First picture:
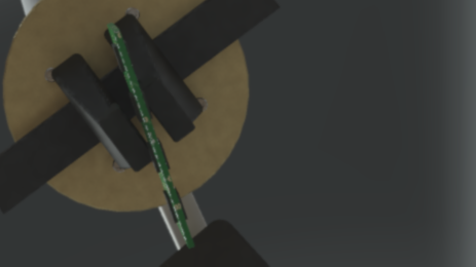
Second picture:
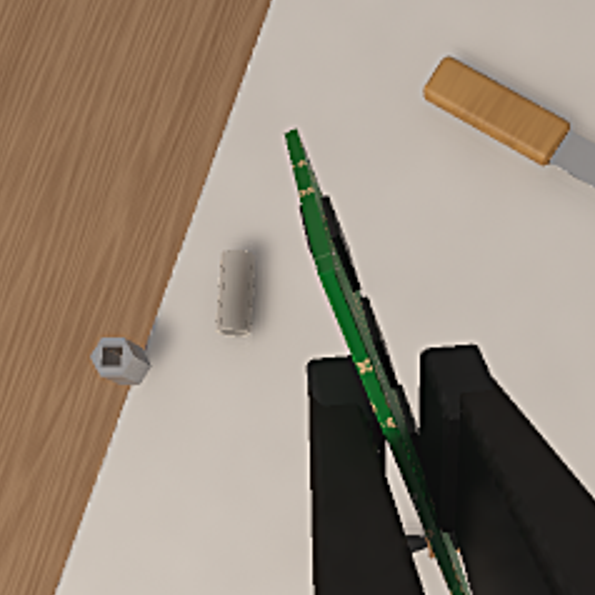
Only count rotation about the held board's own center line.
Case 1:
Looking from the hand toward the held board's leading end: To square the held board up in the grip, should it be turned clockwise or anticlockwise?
Clockwise
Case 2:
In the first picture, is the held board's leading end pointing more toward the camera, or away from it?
Toward
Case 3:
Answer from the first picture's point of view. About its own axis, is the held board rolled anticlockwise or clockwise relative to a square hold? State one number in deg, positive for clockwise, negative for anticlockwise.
18
